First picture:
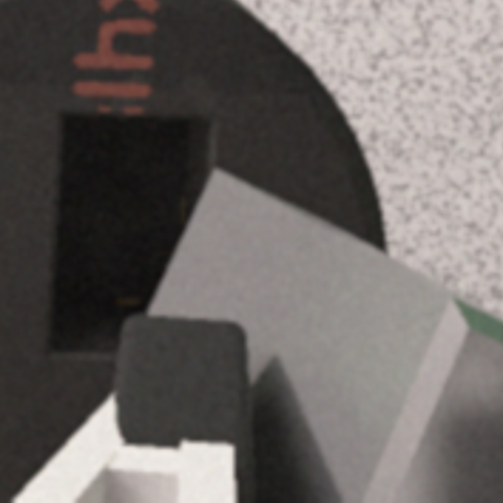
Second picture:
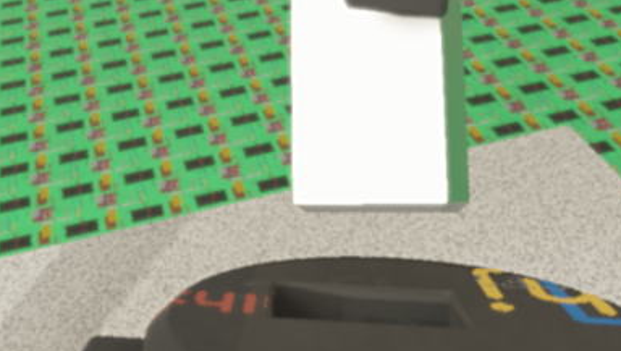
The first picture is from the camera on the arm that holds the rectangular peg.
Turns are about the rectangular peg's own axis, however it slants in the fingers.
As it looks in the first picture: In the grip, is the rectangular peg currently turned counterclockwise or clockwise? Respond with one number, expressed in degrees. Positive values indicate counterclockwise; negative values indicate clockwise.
-23.4
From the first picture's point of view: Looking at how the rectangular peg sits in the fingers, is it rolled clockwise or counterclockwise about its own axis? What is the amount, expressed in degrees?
23.4° clockwise
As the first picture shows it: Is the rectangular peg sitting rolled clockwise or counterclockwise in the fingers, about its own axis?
clockwise
